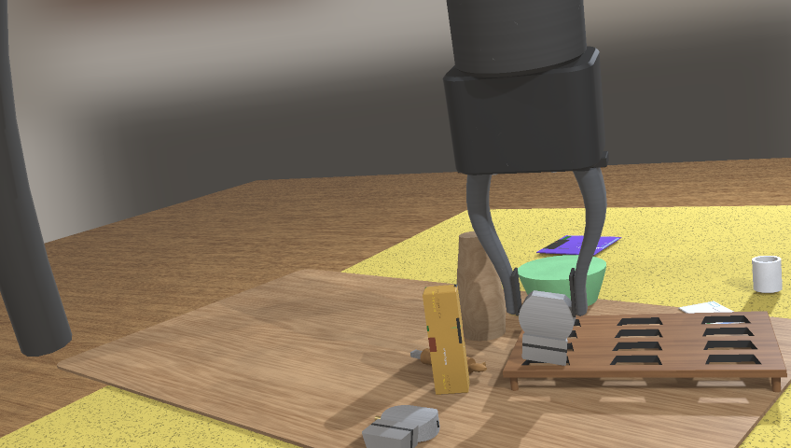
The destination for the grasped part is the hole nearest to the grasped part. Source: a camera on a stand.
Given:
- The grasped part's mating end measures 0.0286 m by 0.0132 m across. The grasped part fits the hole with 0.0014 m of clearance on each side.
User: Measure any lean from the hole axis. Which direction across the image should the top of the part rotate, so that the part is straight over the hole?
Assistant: Left

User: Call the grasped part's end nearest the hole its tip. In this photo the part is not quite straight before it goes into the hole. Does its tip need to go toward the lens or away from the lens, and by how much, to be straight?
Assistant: Toward the lens, 11°
